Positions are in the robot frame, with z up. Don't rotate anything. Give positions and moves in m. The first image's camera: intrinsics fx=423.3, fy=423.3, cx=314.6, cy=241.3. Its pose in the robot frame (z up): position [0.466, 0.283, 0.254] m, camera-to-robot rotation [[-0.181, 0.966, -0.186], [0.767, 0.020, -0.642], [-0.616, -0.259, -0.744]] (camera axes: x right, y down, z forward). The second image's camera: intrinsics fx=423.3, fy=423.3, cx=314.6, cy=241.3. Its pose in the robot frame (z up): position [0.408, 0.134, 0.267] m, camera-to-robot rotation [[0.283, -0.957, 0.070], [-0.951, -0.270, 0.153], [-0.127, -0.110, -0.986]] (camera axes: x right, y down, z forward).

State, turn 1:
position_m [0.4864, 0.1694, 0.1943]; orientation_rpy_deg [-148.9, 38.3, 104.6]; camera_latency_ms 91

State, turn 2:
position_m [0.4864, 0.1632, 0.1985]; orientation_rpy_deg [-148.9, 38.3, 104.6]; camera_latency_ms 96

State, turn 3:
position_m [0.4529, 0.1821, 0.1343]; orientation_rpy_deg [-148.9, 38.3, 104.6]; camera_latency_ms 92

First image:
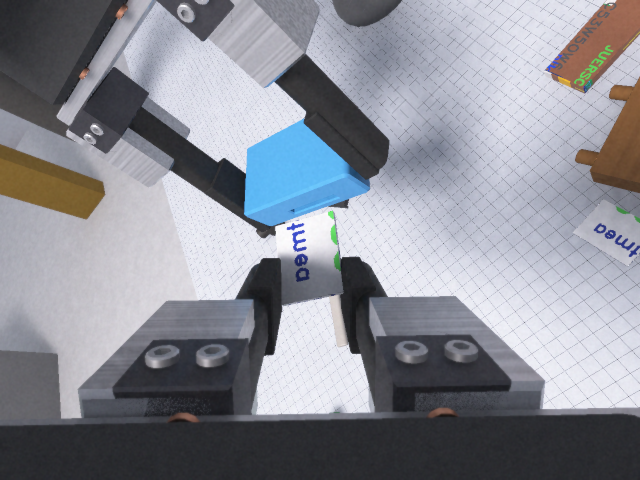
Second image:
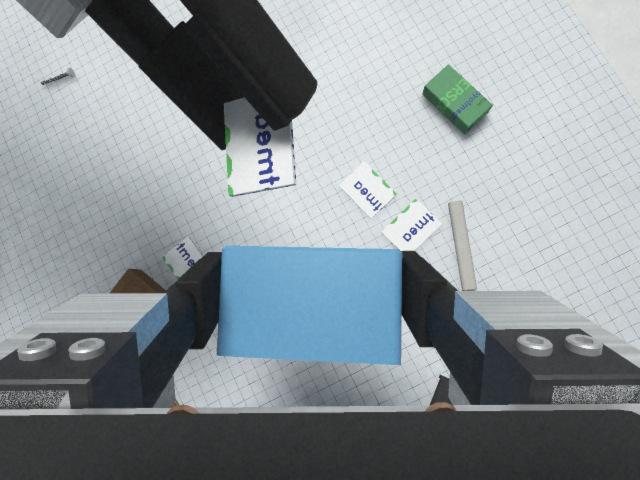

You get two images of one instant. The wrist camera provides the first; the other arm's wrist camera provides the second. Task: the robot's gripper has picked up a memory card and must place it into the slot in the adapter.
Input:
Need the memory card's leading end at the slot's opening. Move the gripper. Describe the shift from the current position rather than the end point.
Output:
[-0.0134, -0.0155, -0.0205]
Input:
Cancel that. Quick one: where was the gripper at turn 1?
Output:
[0.4864, 0.1694, 0.1943]
